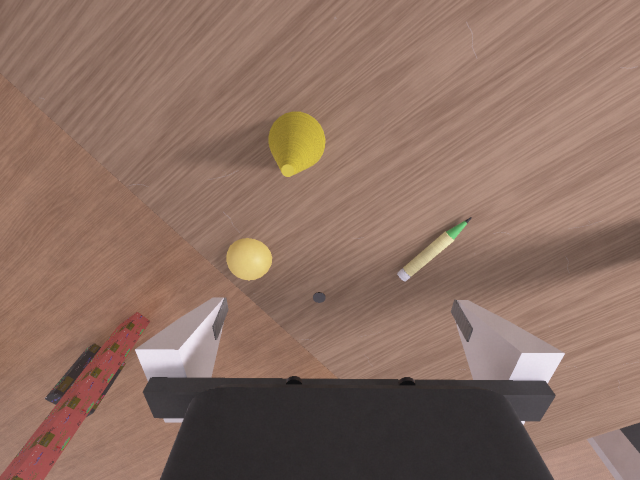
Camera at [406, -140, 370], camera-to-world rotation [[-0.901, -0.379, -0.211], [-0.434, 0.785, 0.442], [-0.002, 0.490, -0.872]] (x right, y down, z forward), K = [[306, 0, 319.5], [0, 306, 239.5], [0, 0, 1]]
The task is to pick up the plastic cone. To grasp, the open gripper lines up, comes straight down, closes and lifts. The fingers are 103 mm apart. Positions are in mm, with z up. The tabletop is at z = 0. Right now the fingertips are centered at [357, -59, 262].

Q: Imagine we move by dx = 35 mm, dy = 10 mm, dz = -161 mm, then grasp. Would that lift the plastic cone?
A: No

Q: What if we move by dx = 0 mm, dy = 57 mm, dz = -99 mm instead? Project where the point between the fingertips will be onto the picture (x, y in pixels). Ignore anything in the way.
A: [301, 270]

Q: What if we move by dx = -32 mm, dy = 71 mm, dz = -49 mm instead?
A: [330, 341]
